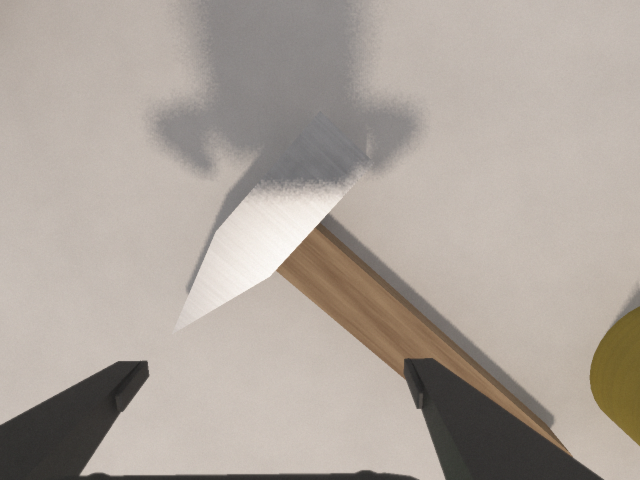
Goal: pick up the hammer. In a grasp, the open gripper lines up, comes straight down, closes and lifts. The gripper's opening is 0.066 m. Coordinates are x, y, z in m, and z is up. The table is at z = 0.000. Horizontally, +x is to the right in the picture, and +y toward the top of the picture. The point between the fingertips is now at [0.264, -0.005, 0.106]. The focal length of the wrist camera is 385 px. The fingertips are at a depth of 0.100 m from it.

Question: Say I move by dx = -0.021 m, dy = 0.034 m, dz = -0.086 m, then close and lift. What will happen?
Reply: A finger hits the hammer on the way in.

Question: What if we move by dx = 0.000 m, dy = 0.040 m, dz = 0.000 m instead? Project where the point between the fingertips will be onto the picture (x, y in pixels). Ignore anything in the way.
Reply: [272, 216]

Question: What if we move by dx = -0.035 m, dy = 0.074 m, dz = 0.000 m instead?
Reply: [102, 55]

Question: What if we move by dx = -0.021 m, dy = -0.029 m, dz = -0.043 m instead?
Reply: [235, 371]

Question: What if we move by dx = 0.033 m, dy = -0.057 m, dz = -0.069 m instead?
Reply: [366, 393]
